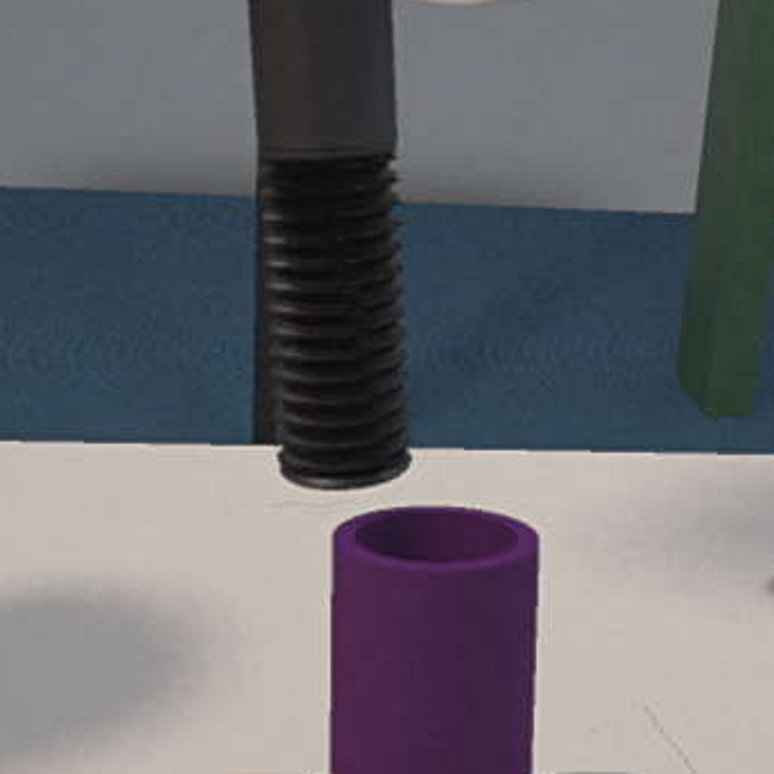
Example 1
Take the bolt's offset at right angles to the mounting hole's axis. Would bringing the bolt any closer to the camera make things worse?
No
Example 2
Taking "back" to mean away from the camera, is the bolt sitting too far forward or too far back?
too far back
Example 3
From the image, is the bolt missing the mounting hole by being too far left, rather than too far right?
Yes
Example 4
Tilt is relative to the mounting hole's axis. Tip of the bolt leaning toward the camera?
No
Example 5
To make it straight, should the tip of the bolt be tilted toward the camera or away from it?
The tip should be tilted 5.0° toward the camera.
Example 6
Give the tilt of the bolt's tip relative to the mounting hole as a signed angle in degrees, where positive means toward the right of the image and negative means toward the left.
+3.4°
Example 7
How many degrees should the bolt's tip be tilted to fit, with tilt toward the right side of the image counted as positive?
-3.4°
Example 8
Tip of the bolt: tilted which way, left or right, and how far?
3.4° to the right
